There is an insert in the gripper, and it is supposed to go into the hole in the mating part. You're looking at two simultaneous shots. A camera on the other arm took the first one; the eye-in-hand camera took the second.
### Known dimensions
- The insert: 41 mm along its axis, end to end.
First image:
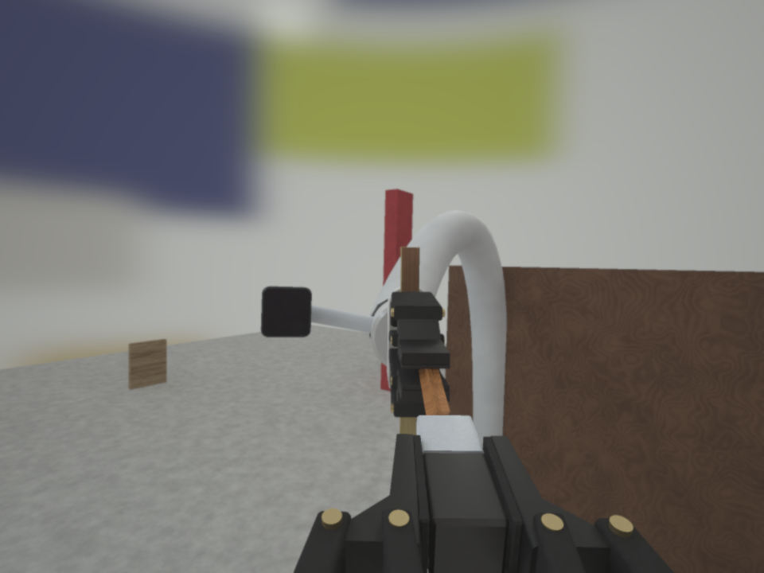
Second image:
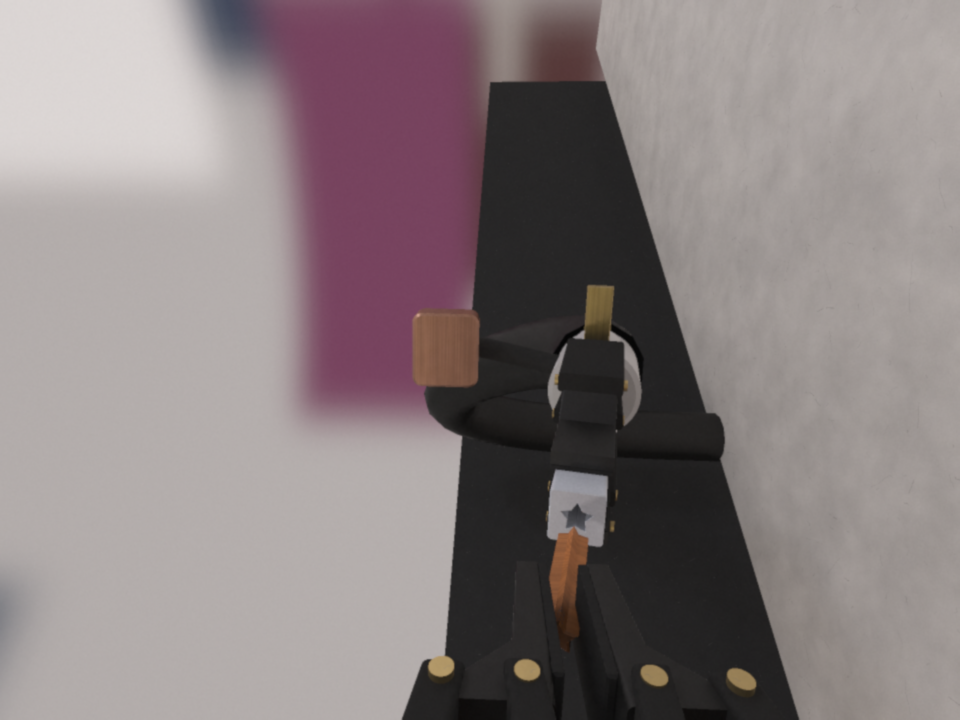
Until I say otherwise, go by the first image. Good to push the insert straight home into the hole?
Yes. It's lined up and straight, so slide it straight in.
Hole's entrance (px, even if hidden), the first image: (443, 438)
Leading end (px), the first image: (439, 419)
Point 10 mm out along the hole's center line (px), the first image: (439, 421)
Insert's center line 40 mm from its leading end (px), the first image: (428, 370)
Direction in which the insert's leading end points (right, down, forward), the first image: [-0.01, 0.26, -0.97]
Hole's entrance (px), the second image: (576, 518)
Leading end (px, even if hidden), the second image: (573, 538)
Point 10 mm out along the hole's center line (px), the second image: (574, 535)
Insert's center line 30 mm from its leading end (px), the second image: (563, 605)
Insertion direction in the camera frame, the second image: [0.25, -0.23, 0.94]
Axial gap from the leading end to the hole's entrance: 1.2 cm
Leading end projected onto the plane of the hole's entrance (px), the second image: (576, 518)
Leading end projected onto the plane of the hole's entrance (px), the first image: (443, 437)
